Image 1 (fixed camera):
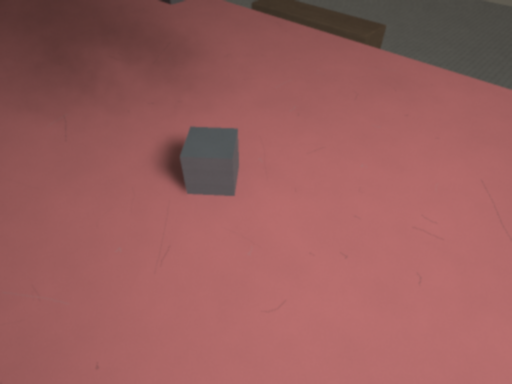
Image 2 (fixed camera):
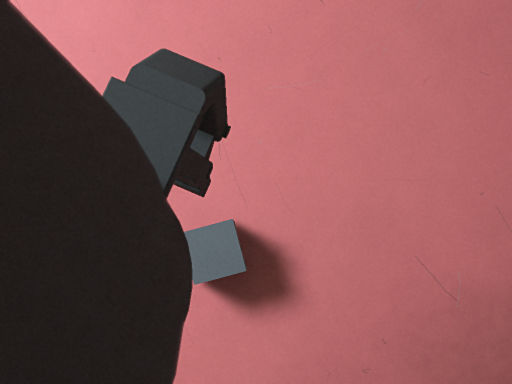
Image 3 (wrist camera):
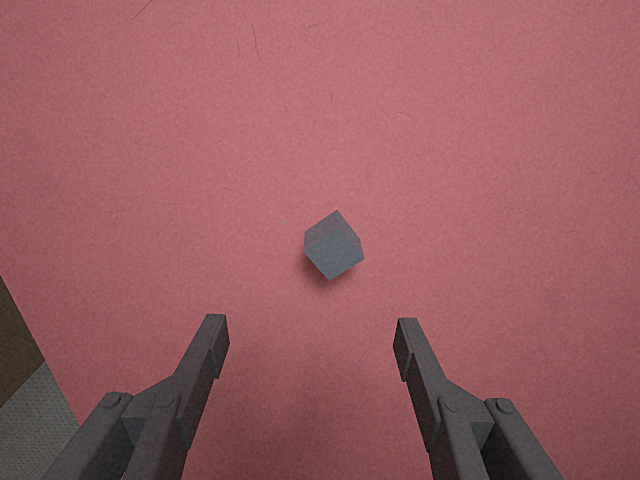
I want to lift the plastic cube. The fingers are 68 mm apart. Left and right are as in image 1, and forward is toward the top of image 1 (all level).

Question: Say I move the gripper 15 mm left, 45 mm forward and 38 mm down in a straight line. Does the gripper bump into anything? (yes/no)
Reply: no
